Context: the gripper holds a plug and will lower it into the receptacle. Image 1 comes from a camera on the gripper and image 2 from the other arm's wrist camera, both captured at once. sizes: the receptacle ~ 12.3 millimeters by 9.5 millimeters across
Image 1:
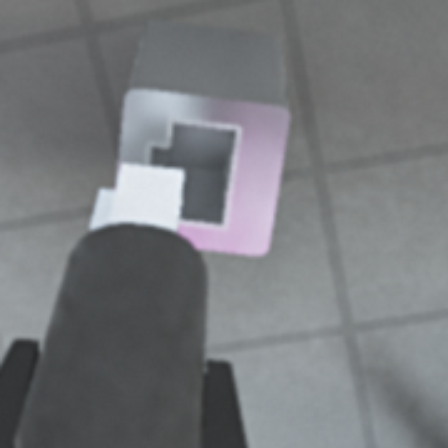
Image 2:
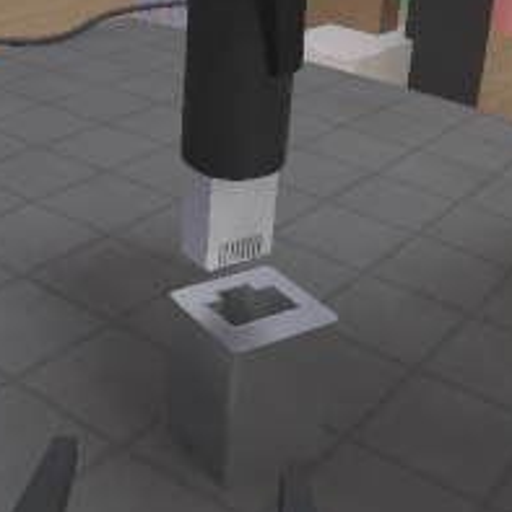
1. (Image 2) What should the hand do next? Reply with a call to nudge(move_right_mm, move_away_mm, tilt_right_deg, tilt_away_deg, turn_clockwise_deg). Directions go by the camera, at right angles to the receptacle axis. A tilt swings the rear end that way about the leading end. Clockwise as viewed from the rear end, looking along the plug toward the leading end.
nudge(4.7, -2.7, 0, 0, 1)
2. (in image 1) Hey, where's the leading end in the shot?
[148, 213]
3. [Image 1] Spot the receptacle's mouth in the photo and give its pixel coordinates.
[198, 174]
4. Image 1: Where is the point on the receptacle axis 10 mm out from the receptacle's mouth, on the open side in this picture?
[195, 214]
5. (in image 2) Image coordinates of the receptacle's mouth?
[253, 305]
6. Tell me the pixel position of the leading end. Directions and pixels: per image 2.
[226, 253]
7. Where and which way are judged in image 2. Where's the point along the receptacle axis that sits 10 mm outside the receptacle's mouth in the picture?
[259, 247]
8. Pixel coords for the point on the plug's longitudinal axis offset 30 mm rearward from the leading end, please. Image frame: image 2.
[240, 60]
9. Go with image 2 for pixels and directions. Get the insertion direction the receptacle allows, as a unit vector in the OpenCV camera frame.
[-0.06, 0.87, 0.50]
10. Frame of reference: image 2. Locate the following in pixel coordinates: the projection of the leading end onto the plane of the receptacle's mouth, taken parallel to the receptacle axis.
[223, 294]
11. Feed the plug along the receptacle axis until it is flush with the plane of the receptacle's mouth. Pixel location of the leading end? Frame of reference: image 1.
[153, 186]
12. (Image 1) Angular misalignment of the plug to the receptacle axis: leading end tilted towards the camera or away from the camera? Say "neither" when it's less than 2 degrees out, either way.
neither
